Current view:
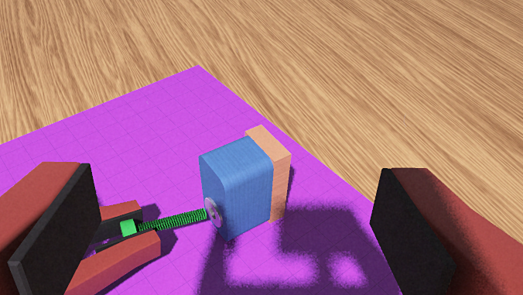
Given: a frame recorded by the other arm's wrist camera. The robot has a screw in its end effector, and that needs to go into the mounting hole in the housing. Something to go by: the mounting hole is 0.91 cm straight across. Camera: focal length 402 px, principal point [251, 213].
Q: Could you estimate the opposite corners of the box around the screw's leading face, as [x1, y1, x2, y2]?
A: [202, 207, 206, 218]
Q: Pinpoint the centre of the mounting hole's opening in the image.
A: [212, 213]
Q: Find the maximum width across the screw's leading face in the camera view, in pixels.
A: 12 px
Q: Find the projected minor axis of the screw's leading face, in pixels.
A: 3 px
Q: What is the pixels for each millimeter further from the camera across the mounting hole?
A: 0.4
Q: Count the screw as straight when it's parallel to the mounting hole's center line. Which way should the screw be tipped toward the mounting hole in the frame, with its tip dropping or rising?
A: rising
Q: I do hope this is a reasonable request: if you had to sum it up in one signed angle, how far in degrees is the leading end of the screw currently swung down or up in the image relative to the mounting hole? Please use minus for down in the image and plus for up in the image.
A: -11°
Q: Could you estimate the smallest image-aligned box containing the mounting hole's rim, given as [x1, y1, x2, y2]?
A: [208, 206, 215, 219]
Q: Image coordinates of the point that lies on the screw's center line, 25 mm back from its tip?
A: [167, 222]
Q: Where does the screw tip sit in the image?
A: [204, 213]
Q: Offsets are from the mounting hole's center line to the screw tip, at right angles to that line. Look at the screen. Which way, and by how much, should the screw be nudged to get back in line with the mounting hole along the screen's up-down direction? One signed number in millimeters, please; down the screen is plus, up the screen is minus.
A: +2.0 mm
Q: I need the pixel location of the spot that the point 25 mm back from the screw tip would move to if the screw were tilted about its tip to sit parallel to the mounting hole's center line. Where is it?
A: [170, 229]
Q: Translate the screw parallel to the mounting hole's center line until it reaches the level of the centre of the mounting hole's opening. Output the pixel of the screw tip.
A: [210, 210]
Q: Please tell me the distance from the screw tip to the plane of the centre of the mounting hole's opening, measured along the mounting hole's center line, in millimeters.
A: 4.4 mm
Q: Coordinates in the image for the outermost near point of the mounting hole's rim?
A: [213, 212]
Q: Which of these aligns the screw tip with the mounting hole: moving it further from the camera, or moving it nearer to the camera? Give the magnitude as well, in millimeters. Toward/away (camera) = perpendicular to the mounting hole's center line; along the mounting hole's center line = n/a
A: Unclear from this view: somewhere between 6.0 mm nearer and 5.0 mm further. A closer look or another angle would help.
